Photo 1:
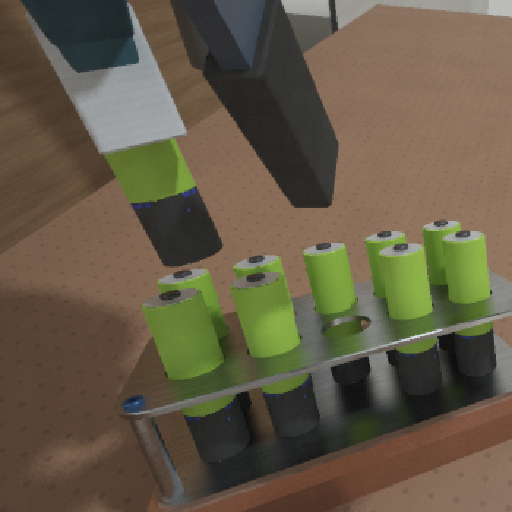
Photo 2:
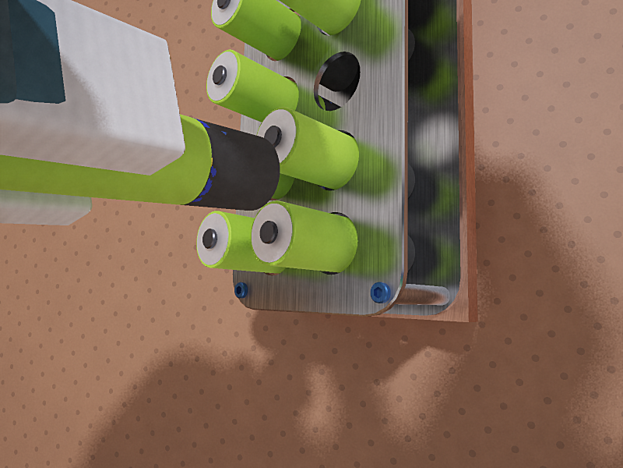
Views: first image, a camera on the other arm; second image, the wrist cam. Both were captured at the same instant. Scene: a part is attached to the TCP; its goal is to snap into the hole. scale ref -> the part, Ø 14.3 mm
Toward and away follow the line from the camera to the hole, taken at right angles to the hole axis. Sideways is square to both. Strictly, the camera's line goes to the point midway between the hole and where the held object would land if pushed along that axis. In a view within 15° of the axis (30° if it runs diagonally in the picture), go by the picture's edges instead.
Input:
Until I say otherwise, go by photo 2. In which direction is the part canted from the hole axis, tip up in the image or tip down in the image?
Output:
up
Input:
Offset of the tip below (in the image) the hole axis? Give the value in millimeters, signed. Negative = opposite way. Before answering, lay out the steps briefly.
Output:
Tip at (253, 173), hole at (335, 81)
Gap along the axis ≈ 32.3 mm
Pushed straight in, it lands at (353, 202)
Its miss has a component of 103.4 px down in the image
Scale that way ≈ 4.05 px/mm
Offset = 103.4 / 4.05 = 25.5 mm
Answer: 25.5
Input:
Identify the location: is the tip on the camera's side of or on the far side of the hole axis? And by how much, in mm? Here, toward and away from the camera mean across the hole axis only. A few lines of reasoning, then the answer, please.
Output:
Photo 2: tip at (253, 173), hole at (335, 81)
Photo 1: tip at (194, 255), hole at (346, 326)
Let g be the gap along the axis, d the offset away from photo 2's camera, and s the offset downward in photo 2
s ≈ 25.5 mm
In photo 2 it looks 5.6 mm out along the axis: 0.72 g + 0.68 d - 0.1 s = 5.6
In photo 1 it looks 26.1 mm out along the axis: 0.92 g + 0.35 d + 0.17 s = 26.1
Solving: g = 32.0 mm, d = -21.9 mm
Answer: camera's side, 21.9 mm
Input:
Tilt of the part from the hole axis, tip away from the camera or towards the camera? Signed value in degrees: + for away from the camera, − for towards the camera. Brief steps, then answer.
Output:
Tip at (253, 173)
10 mm back along its center line: (213, 166)
If it were straight, that would be at (209, 161)
The difference has a component of 4.4 px towards the camera
At about 3.37 px/mm, that's 4.4 / 3.37 = 1.3 mm
Its rear end leans asin(1.3 / 10) = 7° that way, so its tip points away from the camera
Answer: 7
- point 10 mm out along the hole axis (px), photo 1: (339, 297)
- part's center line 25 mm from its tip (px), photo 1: (145, 157)
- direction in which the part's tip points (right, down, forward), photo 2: [0.60, 0.02, 0.80]
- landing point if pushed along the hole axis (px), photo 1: (231, 365)
